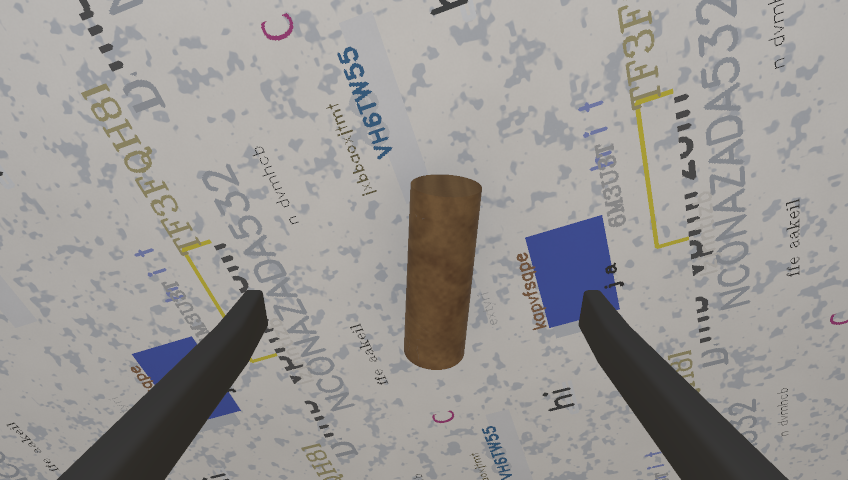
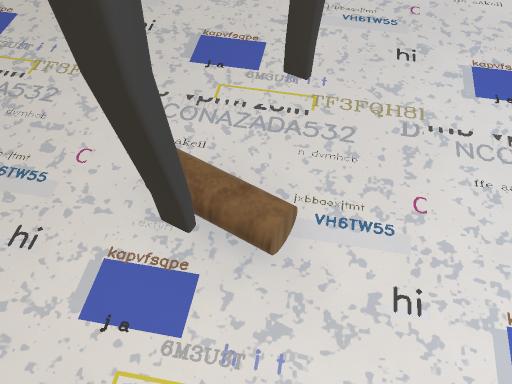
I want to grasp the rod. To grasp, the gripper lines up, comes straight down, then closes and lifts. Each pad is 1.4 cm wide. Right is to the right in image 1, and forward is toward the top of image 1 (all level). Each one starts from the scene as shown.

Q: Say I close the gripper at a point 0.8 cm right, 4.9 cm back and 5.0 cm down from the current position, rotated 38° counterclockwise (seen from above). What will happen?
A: It slips out as the fingers close.

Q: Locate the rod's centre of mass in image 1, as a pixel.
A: [439, 274]

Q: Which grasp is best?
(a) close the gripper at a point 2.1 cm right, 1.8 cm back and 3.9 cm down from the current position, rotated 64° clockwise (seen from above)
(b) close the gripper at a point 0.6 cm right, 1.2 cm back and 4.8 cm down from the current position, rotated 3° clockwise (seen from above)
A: (b)

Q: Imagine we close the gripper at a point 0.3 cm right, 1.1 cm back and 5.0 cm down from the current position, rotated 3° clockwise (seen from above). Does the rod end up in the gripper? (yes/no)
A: yes

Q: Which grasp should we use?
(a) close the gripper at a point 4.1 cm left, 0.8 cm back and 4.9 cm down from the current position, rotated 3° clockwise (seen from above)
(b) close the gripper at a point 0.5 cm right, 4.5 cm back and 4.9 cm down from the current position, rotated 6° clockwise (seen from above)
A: (b)

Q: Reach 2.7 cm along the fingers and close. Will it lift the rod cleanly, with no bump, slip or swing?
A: No.

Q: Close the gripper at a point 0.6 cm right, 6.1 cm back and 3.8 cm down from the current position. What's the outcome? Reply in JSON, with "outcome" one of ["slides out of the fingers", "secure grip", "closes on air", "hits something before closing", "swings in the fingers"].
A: {"outcome": "closes on air"}

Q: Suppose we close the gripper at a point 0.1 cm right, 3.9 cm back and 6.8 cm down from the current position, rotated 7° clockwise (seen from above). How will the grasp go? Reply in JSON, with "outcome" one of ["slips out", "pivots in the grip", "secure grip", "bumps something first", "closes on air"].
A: {"outcome": "bumps something first"}

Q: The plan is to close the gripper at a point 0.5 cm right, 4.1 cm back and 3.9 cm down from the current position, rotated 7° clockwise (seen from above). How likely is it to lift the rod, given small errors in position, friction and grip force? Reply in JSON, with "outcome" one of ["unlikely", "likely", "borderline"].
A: {"outcome": "borderline"}
